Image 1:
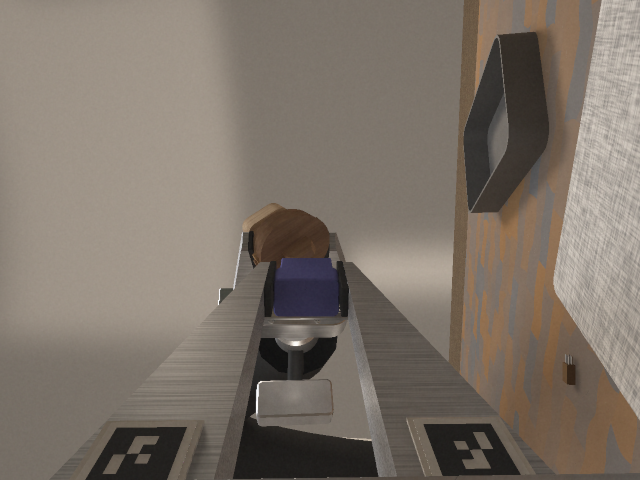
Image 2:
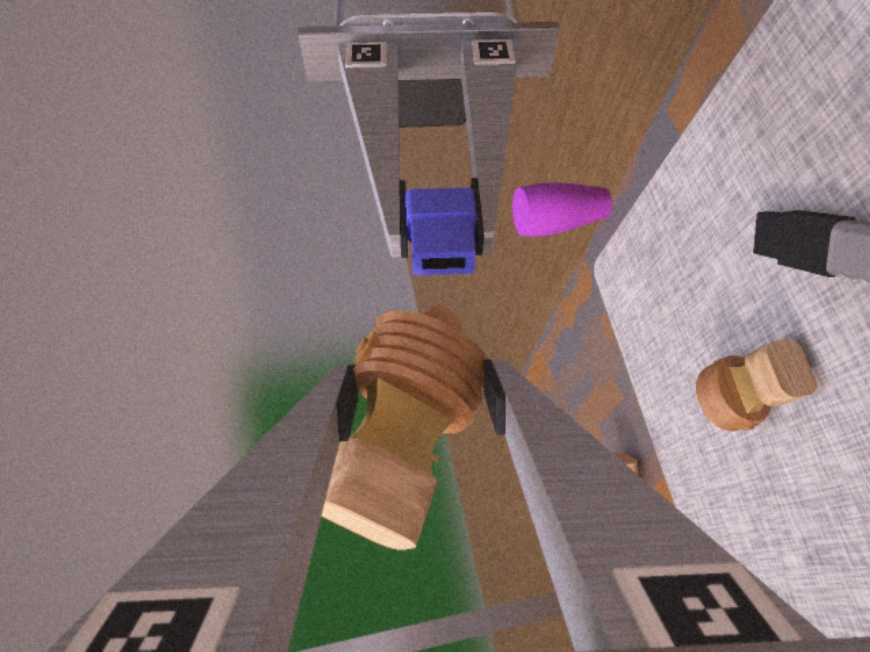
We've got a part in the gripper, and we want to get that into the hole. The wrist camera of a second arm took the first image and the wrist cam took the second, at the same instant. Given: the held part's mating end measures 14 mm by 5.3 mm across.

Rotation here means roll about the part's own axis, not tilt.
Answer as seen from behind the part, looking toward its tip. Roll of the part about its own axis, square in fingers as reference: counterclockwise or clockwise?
Clockwise

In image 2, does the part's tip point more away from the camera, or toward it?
Away
